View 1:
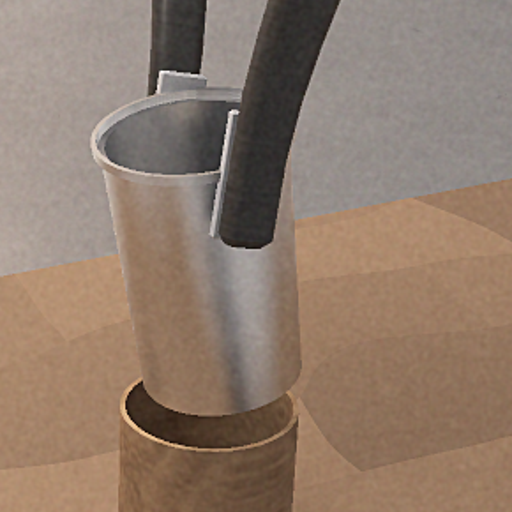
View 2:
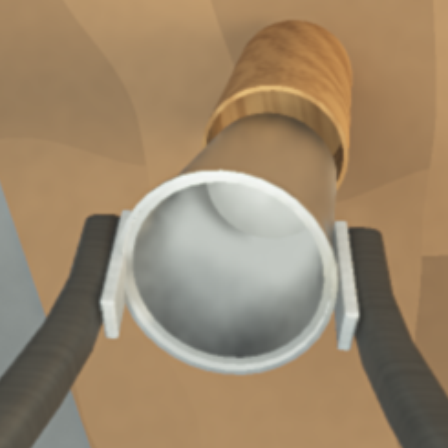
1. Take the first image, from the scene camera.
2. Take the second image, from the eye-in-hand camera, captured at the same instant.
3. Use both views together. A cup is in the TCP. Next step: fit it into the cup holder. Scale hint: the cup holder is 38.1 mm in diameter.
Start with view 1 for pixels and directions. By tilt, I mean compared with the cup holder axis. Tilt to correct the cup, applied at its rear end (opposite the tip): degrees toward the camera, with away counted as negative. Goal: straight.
-5°
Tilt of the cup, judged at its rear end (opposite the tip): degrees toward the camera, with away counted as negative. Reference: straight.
5°
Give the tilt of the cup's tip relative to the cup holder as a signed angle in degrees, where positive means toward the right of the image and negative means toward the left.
+8°
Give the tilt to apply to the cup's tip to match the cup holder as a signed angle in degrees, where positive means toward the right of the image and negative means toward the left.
-8°
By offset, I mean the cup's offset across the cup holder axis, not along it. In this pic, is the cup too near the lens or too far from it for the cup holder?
Too far
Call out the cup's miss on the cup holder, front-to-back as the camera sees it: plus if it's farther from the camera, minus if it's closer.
+1 mm
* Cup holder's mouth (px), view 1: (209, 405)
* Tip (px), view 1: (222, 369)
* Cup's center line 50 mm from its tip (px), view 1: (198, 169)
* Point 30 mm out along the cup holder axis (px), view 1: (214, 285)
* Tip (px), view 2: (268, 178)
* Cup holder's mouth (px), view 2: (273, 155)
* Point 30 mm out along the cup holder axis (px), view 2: (259, 210)
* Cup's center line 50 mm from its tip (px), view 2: (232, 258)
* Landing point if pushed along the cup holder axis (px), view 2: (272, 163)
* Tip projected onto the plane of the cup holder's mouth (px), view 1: (220, 404)
